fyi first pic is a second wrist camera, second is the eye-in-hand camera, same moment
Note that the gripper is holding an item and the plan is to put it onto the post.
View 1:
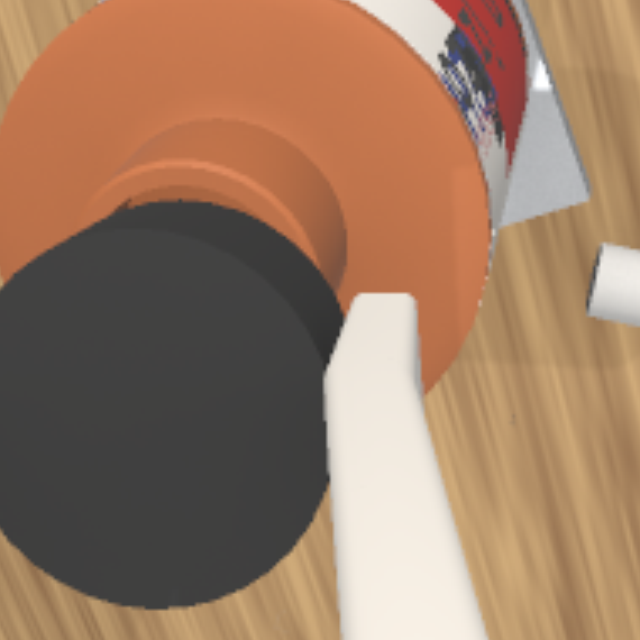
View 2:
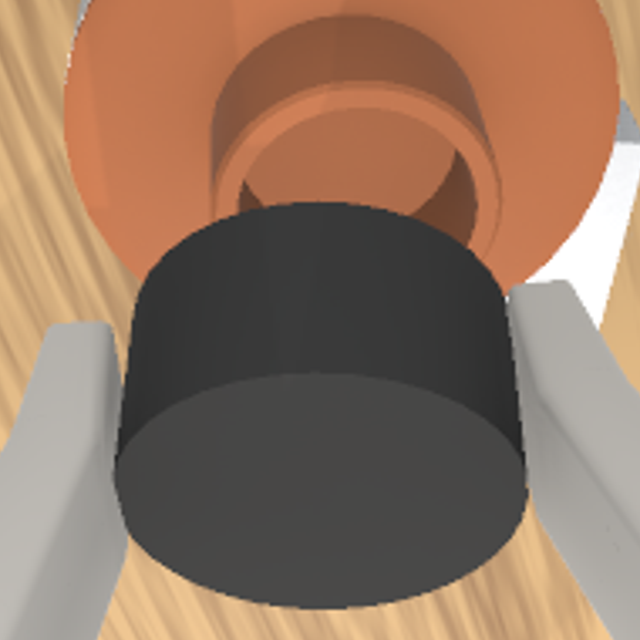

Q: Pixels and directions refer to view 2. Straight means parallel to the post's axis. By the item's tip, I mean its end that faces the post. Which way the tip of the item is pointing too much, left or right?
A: It points too much to the right.

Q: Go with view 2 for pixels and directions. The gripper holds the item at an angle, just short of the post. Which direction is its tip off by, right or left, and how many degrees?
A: Right, 5 degrees

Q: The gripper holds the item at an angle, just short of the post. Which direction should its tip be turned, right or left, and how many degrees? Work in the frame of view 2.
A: Left, 5 degrees

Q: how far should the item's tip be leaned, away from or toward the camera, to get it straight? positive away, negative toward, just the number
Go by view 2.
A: +12°

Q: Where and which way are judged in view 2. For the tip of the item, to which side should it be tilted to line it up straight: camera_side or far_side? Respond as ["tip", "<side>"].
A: ["tip", "far_side"]

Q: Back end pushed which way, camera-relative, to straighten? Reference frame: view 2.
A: Toward the camera.

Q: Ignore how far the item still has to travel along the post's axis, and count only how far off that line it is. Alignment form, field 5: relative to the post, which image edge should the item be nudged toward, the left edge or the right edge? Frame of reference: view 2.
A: Right edge
